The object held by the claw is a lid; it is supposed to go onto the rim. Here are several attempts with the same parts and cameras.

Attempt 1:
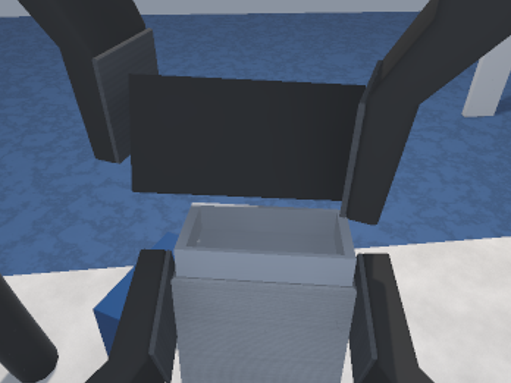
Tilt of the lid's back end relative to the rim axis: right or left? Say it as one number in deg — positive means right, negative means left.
1
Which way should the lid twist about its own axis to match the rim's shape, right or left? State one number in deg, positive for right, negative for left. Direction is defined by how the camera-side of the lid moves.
-4
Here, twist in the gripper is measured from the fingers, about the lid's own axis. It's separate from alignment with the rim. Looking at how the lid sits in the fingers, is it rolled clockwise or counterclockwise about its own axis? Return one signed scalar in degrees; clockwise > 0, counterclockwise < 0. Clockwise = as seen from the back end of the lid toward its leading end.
-19
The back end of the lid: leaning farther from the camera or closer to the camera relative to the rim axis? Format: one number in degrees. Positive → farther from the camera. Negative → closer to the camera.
15

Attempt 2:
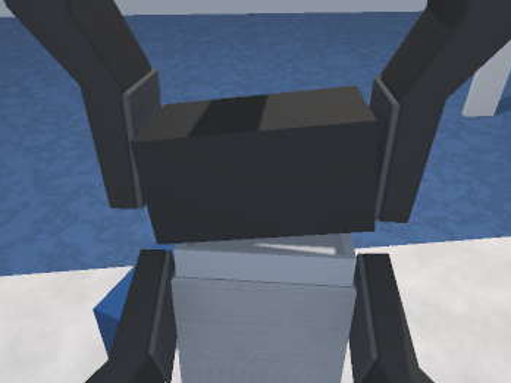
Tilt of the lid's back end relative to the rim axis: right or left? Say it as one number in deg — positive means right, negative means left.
-8
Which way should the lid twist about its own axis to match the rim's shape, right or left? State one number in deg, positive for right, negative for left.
0
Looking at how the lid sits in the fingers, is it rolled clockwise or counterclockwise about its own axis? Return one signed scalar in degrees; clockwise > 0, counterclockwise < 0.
0
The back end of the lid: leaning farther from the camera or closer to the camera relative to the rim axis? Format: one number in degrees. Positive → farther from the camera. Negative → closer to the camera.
2

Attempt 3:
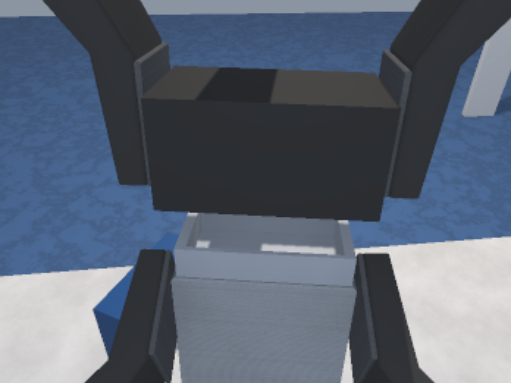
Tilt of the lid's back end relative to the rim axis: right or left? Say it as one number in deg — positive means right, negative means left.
0
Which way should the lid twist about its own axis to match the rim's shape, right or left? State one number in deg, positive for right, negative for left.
0
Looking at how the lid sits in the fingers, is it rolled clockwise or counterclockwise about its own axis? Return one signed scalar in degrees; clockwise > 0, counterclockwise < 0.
0
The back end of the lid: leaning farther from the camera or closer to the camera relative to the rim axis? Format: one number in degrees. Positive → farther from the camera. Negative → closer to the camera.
0

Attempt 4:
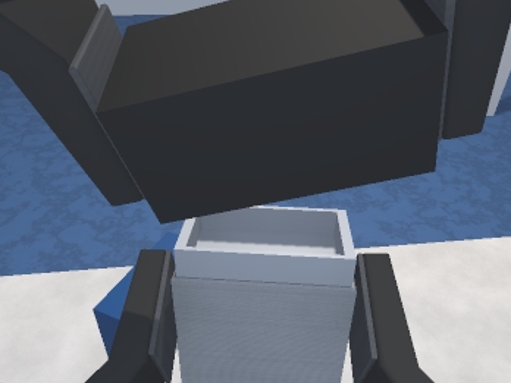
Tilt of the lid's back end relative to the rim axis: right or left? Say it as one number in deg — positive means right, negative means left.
-13
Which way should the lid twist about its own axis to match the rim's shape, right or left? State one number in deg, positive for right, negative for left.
-5
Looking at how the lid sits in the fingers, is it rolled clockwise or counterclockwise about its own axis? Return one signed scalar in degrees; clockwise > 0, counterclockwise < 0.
0
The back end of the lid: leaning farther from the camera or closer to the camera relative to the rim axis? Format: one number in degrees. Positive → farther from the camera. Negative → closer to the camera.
-17

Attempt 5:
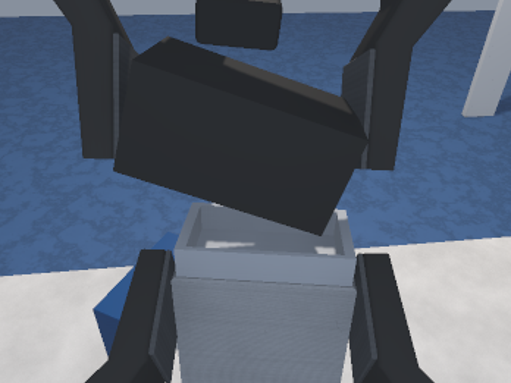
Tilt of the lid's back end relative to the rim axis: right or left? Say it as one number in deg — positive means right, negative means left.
17
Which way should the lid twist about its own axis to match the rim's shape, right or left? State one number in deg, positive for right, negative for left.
0
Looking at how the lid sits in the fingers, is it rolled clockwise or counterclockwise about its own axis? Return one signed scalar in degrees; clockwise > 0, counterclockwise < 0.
6
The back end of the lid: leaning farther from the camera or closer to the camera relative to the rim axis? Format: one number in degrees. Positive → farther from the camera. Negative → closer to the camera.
-1

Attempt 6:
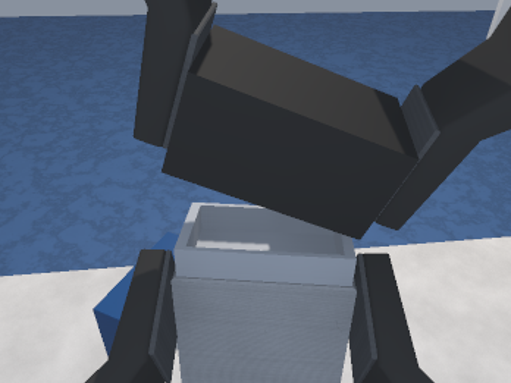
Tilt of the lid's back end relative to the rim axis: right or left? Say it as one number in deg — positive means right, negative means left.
19
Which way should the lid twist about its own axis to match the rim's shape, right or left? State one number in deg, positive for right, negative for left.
0
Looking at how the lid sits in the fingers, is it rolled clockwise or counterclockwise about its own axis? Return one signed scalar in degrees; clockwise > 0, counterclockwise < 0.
0
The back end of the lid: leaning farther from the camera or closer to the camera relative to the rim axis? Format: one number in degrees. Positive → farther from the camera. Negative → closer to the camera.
-11

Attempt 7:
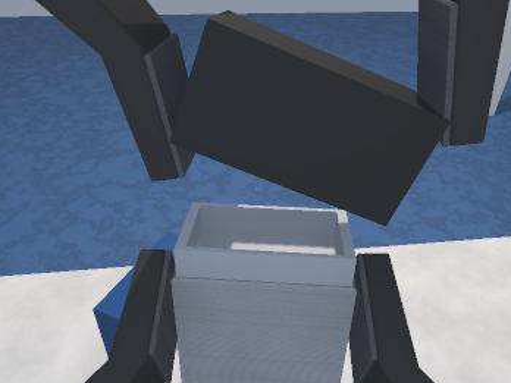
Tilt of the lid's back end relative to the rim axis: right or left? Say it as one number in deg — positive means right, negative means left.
20
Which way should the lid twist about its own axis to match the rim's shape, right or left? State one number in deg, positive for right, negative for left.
1
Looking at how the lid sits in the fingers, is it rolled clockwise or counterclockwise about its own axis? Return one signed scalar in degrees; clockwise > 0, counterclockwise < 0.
-1
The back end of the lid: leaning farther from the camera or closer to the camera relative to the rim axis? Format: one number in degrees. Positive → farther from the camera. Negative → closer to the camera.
3
